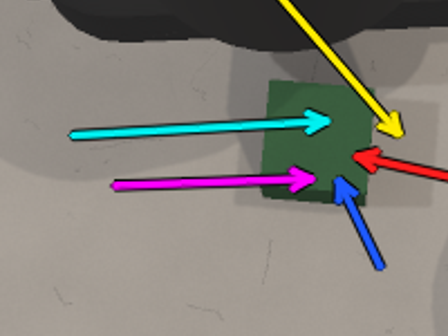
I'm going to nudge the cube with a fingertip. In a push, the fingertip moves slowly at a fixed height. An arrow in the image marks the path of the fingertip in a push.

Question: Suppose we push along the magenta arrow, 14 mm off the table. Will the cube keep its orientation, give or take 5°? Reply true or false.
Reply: false
